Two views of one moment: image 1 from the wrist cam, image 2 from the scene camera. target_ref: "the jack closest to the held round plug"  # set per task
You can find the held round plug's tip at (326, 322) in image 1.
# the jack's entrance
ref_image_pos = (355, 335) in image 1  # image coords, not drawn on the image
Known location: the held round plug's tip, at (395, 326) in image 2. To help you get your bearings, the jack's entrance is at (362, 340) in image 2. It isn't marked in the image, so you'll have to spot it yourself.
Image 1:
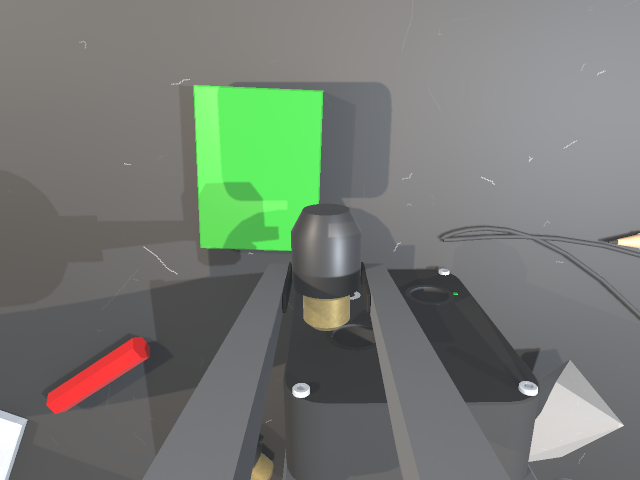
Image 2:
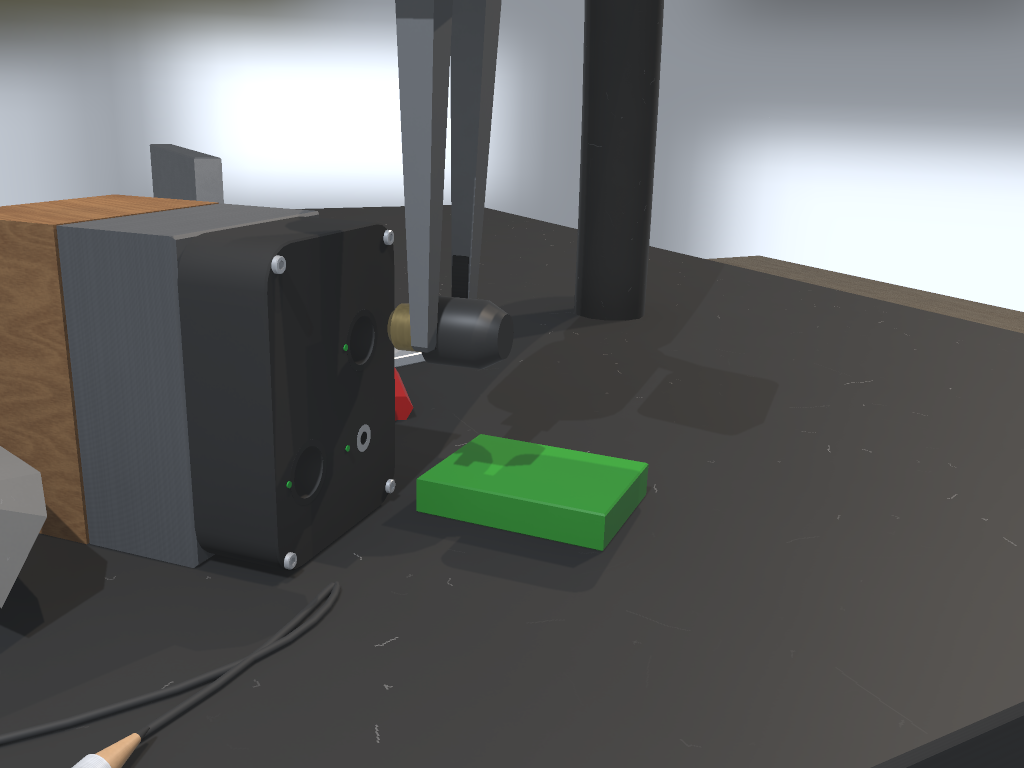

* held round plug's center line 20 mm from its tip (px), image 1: (326, 266)
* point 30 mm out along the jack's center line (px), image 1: (357, 252)
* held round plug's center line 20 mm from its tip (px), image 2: (451, 331)
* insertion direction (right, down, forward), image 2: [-0.93, -0.13, 0.33]
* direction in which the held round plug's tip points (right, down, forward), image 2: [-0.94, -0.11, 0.34]
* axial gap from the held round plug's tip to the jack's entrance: 6.6 mm
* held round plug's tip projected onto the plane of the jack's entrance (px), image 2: (377, 323)
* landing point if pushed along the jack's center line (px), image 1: (326, 340)
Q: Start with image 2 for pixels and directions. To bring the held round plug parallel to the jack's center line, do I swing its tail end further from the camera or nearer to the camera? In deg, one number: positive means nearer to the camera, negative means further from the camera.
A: 0
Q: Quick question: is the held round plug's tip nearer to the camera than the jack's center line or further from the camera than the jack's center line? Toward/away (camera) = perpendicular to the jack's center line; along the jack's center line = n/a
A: further
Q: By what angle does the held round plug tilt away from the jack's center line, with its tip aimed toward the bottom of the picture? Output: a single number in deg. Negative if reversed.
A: 1
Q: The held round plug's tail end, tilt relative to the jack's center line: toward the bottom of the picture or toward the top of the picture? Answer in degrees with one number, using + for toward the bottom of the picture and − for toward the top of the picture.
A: -1
